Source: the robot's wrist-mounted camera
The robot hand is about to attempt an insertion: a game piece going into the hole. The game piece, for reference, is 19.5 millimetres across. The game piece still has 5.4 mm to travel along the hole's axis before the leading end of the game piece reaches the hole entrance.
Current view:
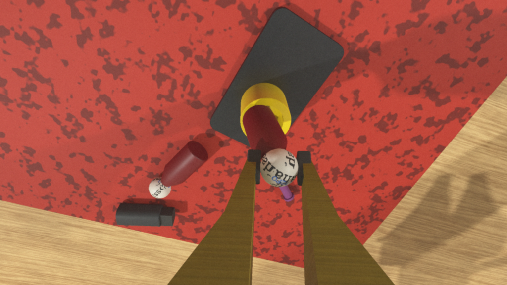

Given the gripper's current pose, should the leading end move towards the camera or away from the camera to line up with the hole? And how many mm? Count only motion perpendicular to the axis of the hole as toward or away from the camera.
away, 5.2 mm
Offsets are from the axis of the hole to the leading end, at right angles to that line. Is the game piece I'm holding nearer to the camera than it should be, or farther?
It's nearer than it should be.
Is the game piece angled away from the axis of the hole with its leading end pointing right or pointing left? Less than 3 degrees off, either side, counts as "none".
left
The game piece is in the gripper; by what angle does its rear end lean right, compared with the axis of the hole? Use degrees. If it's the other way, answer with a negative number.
8.8
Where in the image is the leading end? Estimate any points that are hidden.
[258, 119]
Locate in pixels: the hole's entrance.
[265, 121]
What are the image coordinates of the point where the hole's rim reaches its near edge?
[264, 105]
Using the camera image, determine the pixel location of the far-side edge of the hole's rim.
[267, 136]
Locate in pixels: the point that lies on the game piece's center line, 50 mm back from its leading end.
[279, 167]
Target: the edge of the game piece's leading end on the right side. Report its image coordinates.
[273, 116]
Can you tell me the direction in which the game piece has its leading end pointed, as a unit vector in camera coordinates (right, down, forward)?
[-0.18, -0.51, 0.84]
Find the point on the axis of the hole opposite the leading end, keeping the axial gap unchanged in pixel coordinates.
[266, 126]
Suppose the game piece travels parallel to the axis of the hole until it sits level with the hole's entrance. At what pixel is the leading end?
[257, 115]
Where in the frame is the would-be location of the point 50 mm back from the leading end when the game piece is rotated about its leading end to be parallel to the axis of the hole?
[262, 169]
